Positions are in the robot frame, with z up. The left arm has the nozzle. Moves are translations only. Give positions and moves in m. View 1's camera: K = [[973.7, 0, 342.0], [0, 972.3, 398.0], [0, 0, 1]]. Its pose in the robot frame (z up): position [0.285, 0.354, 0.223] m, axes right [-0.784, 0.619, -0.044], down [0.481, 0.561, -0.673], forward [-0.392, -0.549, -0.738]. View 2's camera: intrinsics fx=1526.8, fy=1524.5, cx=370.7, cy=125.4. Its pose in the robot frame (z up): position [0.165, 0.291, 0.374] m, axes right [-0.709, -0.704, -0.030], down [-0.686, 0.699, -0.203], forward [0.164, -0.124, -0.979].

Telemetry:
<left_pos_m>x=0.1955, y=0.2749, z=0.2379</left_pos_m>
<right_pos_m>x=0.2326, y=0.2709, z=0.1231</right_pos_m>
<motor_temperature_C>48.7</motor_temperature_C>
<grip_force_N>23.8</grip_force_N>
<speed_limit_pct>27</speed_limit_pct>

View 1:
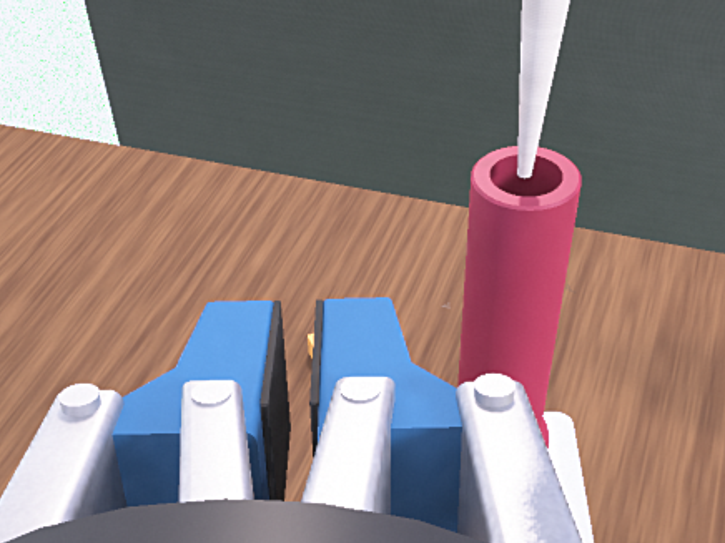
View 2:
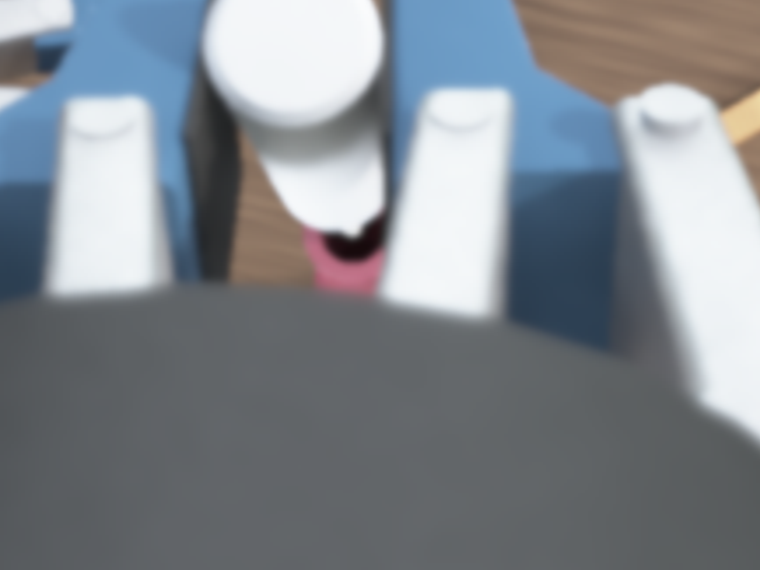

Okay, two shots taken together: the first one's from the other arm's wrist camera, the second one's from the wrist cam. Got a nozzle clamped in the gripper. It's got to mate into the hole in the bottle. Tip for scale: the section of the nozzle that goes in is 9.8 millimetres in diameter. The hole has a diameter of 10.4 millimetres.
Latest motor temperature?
48.7 C

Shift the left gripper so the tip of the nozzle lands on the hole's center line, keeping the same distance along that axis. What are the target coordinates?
x=0.1953, y=0.2751, z=0.2379
